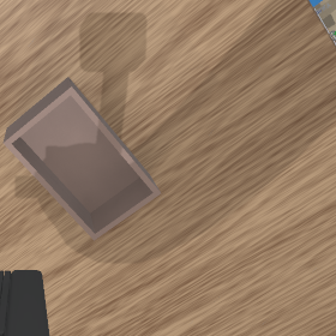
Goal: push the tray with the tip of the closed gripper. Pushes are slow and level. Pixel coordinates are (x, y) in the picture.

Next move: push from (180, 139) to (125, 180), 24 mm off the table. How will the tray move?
It slides, and turns clockwise by about 20° (seen from above).
